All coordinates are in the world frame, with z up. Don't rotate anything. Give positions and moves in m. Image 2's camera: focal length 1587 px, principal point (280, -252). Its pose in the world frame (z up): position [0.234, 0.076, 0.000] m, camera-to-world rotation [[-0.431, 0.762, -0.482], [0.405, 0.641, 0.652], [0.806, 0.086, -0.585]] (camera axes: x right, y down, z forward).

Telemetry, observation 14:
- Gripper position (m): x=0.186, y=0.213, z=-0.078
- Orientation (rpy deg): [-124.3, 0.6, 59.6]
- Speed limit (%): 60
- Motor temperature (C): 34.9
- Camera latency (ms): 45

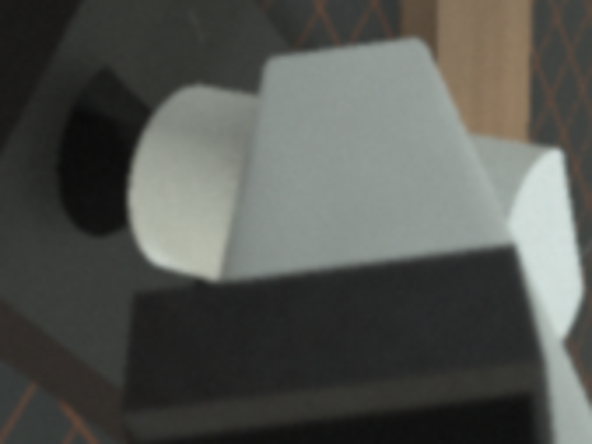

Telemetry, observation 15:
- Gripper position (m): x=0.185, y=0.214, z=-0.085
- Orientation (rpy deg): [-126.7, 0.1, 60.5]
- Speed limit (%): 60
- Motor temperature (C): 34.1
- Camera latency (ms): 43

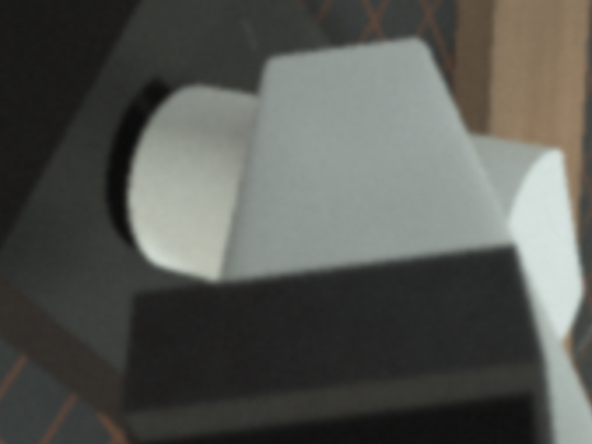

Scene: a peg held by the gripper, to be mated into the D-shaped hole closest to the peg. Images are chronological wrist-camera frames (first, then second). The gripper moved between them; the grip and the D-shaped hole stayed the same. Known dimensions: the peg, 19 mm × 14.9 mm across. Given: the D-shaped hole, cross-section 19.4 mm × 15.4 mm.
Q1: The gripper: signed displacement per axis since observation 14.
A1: x=-0.001, y=0.001, z=-0.007
